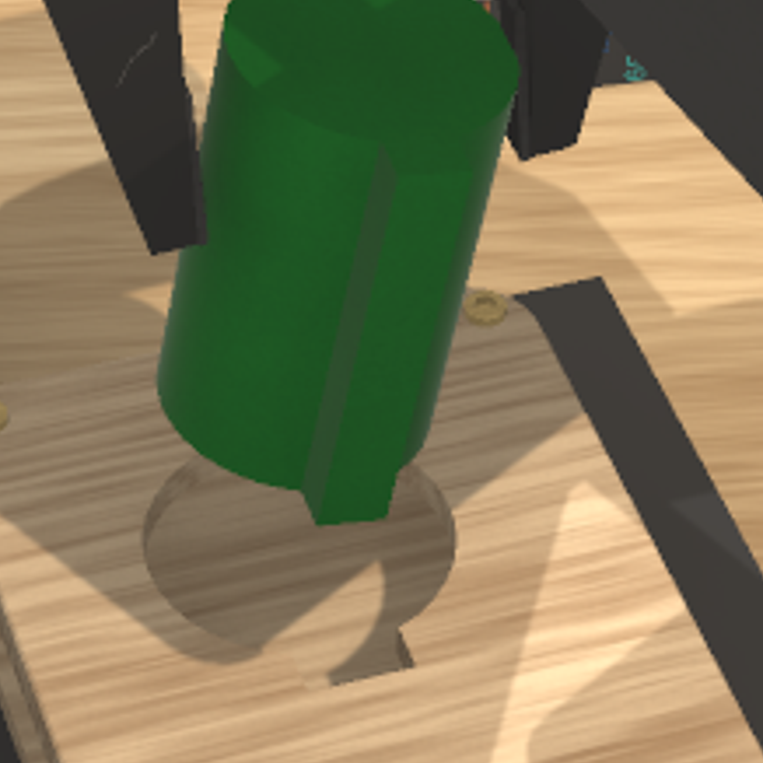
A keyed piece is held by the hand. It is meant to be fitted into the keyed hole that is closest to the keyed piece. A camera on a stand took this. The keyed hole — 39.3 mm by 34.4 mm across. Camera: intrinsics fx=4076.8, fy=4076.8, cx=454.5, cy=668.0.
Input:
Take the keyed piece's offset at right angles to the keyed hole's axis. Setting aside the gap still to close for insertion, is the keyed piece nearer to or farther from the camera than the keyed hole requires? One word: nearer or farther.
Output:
farther

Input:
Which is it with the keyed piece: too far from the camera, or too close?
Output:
Too far from the camera, 7.8 mm.

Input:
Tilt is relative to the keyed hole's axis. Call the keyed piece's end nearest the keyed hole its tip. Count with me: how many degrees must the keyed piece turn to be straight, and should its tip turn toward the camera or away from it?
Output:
2 degrees, away from the camera.

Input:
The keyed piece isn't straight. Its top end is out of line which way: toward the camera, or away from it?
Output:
away

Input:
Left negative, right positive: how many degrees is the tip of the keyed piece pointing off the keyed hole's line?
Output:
-10°

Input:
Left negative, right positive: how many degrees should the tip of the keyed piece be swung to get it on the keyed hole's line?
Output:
10°

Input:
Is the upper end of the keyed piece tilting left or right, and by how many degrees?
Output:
Right, 10 degrees
